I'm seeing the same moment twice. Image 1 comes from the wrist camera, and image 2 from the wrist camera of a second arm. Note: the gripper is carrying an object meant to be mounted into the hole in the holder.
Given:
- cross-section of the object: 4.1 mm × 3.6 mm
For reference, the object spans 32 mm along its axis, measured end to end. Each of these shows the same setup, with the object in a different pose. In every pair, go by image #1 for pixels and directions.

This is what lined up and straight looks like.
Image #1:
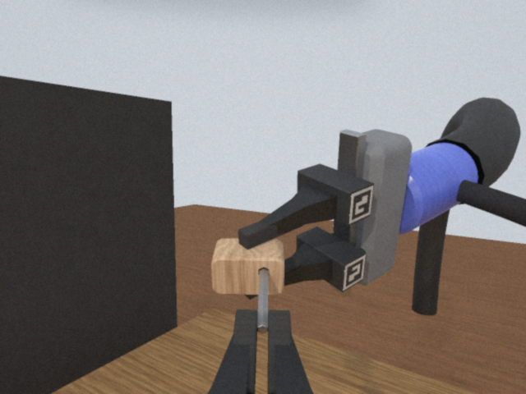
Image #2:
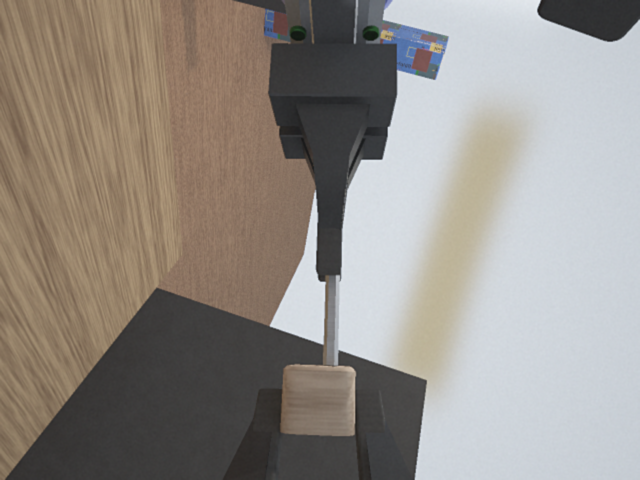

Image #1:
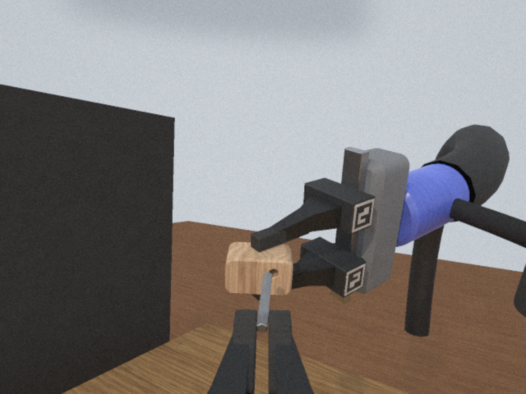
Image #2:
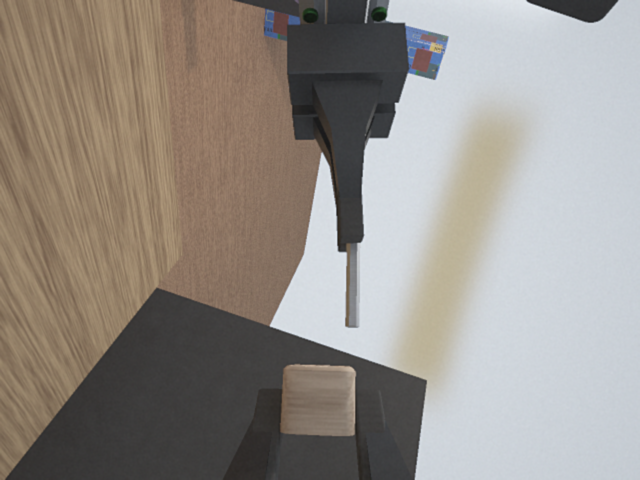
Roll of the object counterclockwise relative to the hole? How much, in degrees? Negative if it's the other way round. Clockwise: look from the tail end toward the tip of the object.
2.1
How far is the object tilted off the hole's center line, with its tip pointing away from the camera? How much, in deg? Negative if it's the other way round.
0.4
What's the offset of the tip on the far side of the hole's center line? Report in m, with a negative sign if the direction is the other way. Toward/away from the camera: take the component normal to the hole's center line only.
-0.0061
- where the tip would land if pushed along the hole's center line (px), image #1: (267, 261)

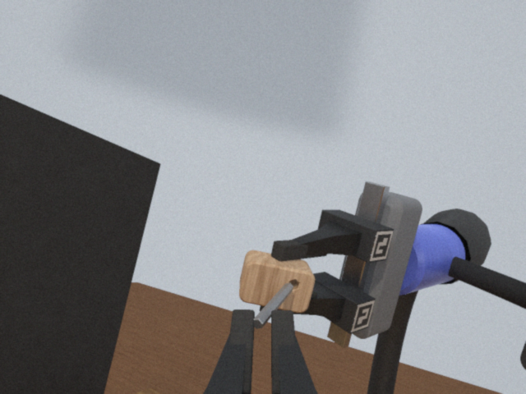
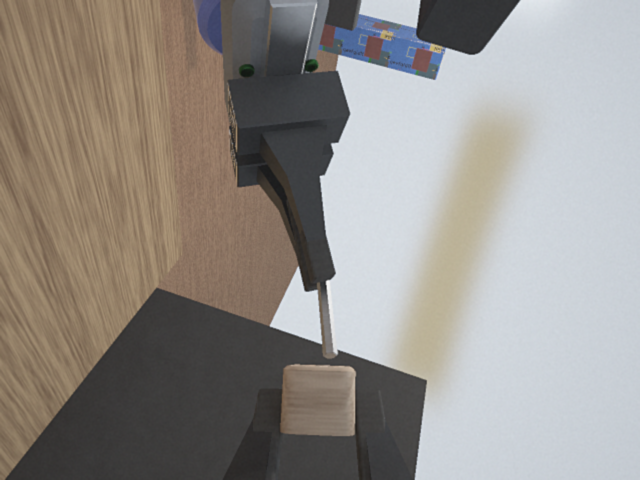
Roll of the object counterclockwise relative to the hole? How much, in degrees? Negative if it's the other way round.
-1.5
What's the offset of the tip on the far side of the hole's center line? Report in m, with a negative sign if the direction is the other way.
-0.0011
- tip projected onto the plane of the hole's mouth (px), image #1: (288, 284)

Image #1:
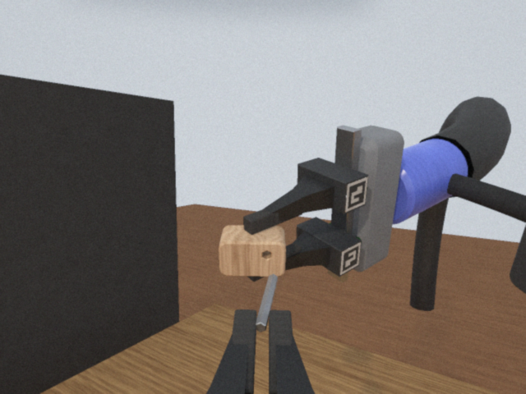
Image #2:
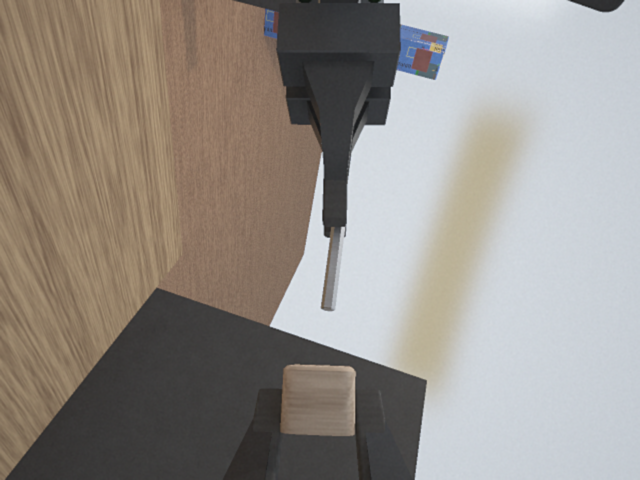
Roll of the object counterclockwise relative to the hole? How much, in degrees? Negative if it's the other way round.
0.0
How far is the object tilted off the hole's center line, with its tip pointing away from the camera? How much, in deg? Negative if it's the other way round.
5.6
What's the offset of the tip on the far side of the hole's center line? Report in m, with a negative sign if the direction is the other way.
0.0011
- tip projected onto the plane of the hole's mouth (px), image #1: (272, 257)

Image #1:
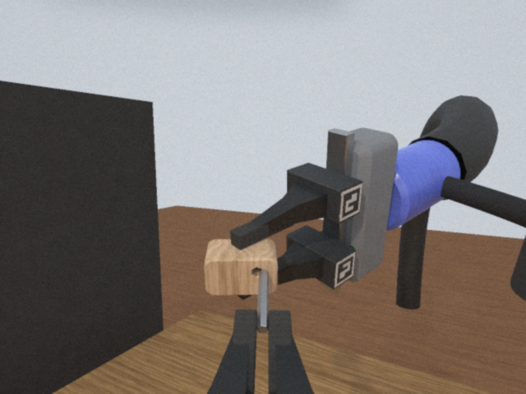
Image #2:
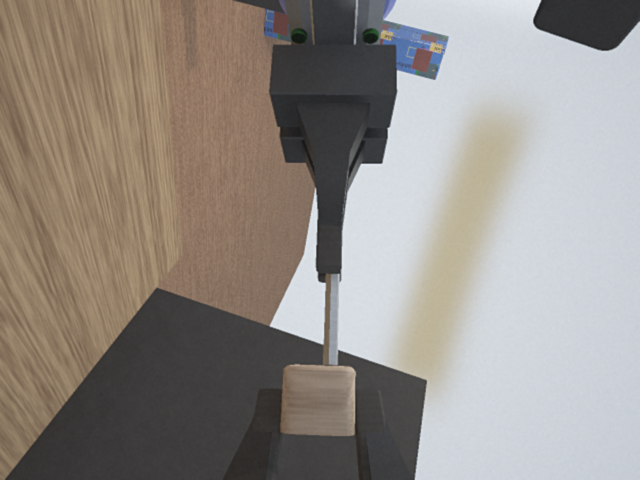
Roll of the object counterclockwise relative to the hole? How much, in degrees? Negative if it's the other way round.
19.9
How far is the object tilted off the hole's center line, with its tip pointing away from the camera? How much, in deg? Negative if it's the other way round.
0.2
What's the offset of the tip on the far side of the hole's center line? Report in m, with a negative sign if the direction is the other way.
0.0001
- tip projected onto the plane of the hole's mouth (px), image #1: (263, 272)
